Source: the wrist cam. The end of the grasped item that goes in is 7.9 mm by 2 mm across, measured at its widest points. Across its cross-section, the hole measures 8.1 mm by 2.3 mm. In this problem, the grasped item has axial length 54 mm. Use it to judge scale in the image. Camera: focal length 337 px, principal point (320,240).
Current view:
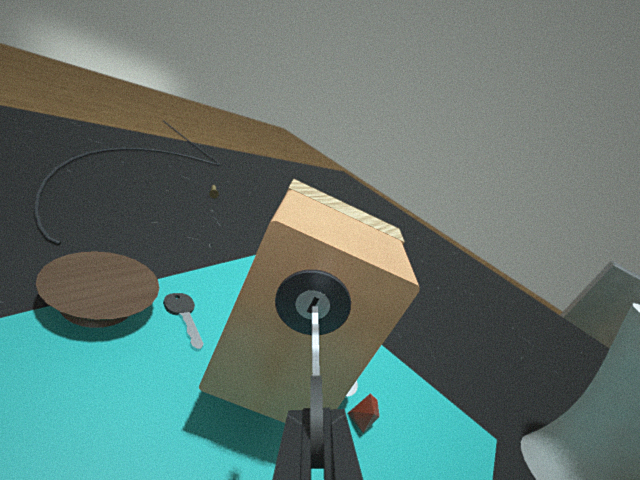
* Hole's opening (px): (312,305)
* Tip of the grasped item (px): (315,308)
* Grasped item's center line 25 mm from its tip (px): (315,363)
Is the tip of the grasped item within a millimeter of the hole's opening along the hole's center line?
No
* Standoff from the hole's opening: 7.4 mm
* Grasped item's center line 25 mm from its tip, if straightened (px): (309,355)
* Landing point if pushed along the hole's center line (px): (316,297)
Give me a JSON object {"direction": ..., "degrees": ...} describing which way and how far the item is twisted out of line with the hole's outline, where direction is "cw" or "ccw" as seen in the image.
{"direction": "ccw", "degrees": 25.1}
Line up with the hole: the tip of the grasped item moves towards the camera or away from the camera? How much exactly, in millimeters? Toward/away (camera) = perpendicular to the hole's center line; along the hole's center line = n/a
3.7 mm away
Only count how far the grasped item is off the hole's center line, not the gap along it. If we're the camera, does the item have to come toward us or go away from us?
away from us
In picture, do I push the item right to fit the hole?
No
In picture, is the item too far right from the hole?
Yes
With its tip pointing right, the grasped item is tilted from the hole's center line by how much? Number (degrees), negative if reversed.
-5.7
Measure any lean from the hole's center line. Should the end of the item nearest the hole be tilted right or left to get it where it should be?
right
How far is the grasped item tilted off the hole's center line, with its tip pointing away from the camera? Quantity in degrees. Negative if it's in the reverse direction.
-7.1
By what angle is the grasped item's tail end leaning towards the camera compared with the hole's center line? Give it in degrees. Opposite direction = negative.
-7.1
